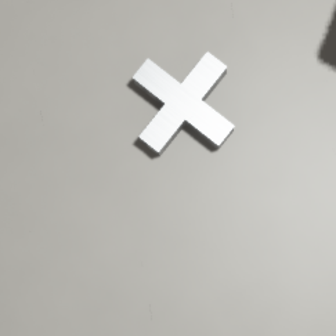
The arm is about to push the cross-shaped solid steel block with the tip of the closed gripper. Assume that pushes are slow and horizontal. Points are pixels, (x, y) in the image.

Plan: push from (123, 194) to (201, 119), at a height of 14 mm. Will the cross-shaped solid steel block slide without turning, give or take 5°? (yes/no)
no
